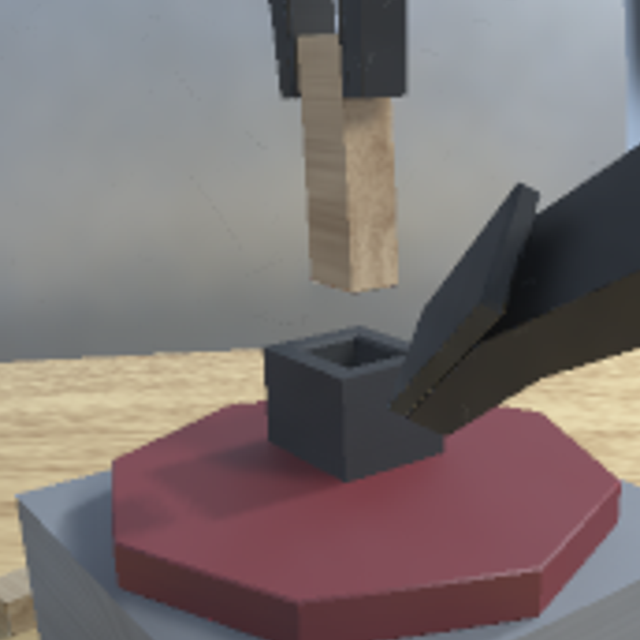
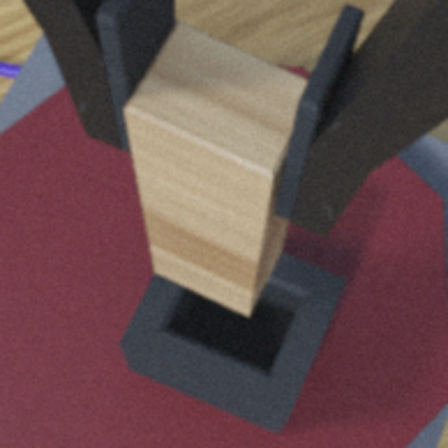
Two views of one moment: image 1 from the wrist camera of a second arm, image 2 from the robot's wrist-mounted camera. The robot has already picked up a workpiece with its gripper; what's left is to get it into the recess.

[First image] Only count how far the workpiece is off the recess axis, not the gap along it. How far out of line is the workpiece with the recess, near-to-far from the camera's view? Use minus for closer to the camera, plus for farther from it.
-6 mm

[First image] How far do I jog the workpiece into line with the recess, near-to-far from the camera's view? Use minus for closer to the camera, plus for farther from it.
+6 mm

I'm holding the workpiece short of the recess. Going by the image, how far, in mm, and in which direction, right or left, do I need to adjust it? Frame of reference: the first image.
1 mm, left

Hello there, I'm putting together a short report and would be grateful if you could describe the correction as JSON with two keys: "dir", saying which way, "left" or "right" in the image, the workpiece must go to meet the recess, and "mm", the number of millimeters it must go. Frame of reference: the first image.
{"dir": "left", "mm": 1}

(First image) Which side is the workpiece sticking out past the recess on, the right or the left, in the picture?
right
